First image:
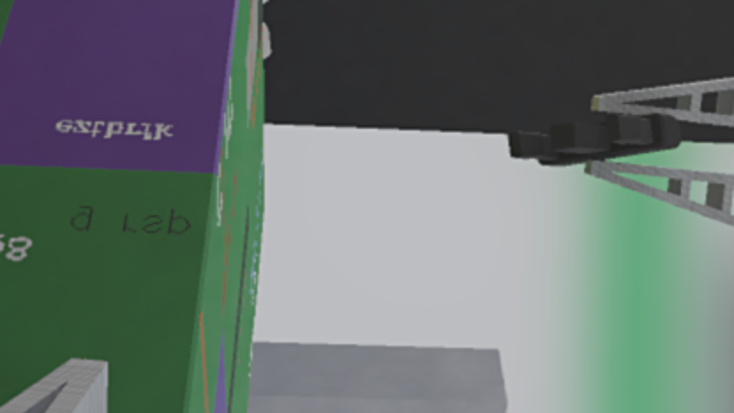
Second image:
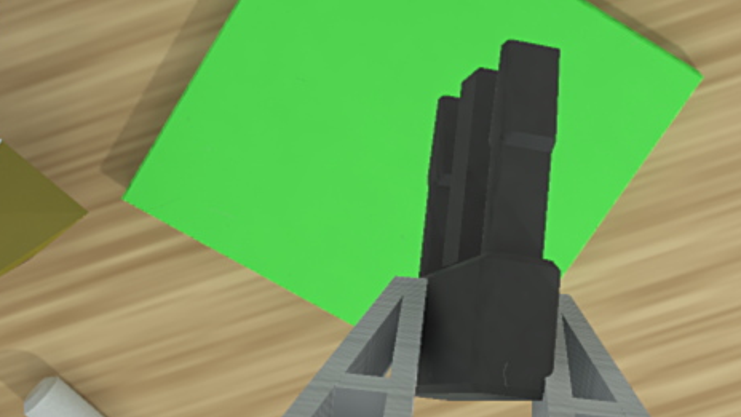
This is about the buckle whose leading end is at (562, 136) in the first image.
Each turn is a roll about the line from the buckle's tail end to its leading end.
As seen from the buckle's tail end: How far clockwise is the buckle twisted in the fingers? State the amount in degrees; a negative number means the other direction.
15
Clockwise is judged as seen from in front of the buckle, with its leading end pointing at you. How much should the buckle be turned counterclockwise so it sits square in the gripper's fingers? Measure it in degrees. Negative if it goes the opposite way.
-15
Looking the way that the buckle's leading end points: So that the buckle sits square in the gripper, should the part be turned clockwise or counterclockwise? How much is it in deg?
Counterclockwise, 15 deg
